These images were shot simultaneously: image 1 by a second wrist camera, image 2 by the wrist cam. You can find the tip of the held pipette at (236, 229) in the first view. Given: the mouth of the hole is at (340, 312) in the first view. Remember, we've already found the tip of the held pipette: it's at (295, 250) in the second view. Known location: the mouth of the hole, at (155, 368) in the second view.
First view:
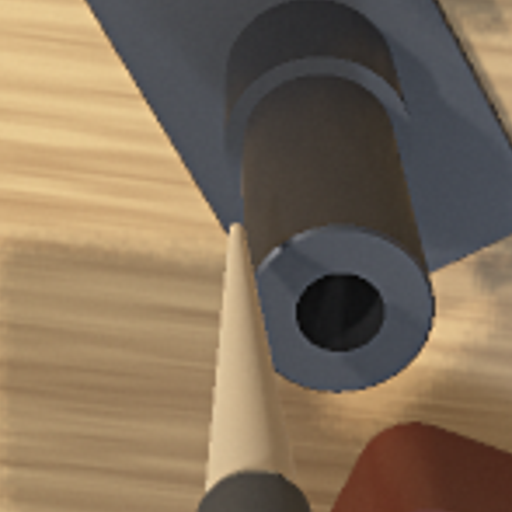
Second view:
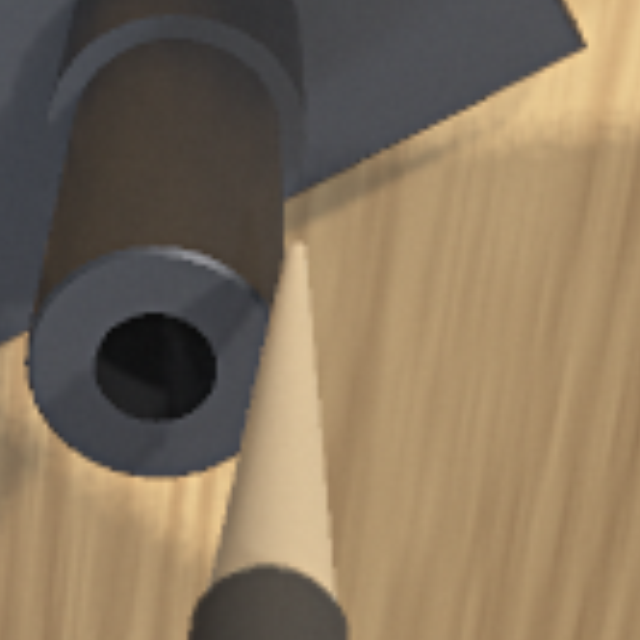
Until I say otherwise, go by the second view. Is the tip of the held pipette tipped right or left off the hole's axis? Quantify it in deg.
Right, 3.0°
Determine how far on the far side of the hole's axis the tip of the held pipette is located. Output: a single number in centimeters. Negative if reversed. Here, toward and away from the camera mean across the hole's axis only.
-0.97
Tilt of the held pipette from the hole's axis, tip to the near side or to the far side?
Near side
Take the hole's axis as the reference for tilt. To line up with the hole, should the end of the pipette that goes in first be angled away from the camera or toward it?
away
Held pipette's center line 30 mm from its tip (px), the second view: (273, 571)
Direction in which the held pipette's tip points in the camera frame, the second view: [0.08, -0.31, 0.95]
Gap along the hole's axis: 0.17 cm
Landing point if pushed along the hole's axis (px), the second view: (295, 237)
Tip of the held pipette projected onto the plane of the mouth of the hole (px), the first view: (236, 220)
